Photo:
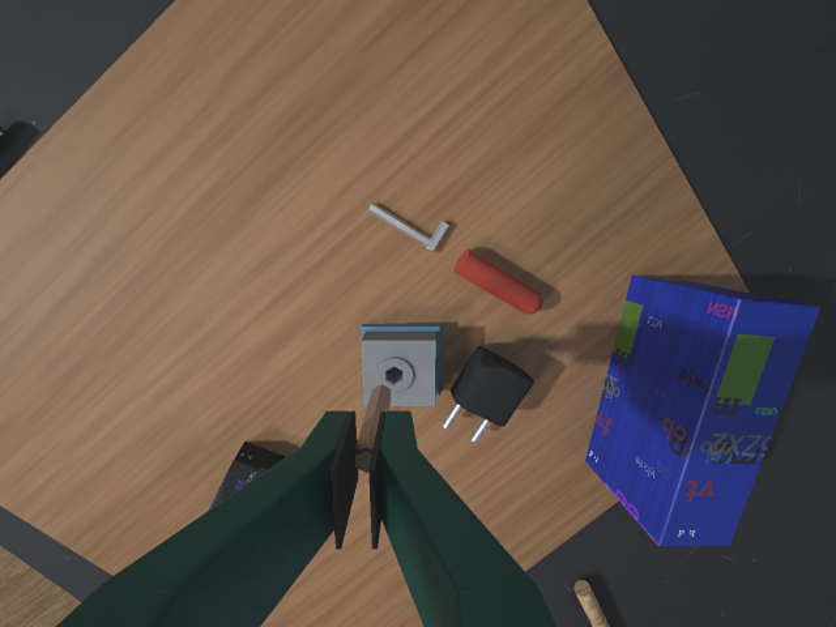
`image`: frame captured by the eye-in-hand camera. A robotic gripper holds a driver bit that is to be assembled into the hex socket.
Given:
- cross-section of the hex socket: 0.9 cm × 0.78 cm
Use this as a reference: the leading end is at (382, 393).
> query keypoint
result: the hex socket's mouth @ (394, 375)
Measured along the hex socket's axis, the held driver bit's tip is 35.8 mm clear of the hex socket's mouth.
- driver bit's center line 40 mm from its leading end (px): (367, 454)
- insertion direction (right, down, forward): [0.00, -0.26, 0.97]
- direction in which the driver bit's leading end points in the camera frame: [0.00, -0.26, 0.97]
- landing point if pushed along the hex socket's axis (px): (389, 360)
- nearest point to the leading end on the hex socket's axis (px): (388, 411)

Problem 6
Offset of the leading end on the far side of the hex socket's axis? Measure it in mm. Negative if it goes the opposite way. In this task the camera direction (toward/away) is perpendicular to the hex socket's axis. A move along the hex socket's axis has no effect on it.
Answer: -7.4

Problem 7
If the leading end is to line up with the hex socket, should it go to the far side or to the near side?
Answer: far side

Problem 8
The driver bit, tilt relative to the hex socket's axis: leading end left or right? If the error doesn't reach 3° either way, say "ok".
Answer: ok
